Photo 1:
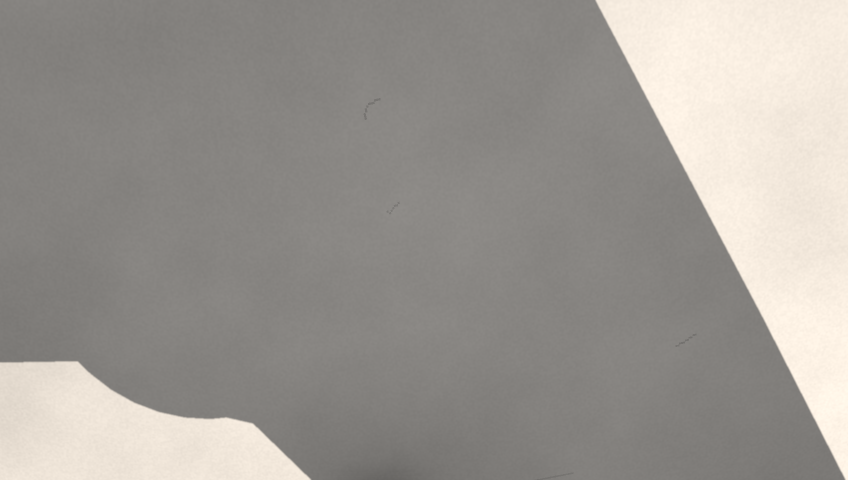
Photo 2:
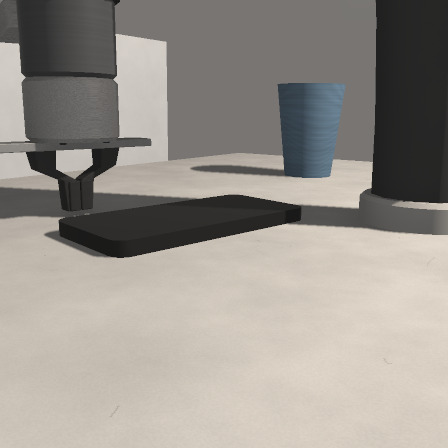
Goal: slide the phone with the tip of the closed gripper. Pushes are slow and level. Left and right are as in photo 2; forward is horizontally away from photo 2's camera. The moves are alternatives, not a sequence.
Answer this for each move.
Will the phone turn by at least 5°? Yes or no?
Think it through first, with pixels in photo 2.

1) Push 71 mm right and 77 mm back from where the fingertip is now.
Center of mass: (189, 219)
Path: (77, 208) to (157, 233)
Looking along the push, its line passes 41 mm right of the center of mass.
Pushing on the right turns it counterclockwise.
Answer: Yes

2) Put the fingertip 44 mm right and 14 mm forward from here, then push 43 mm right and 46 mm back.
Center of mass: (189, 219)
Path: (137, 206) to (187, 218)
Looking along the push, its line passes 1 mm left of the center of mass.
That leaves almost no lever to turn it.
Answer: No

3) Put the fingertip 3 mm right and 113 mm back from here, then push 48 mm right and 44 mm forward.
Center of mass: (189, 219)
Path: (25, 248) to (126, 230)
The line of the push goes through the center of mass.
That leaves almost no lever to turn it.
Answer: No
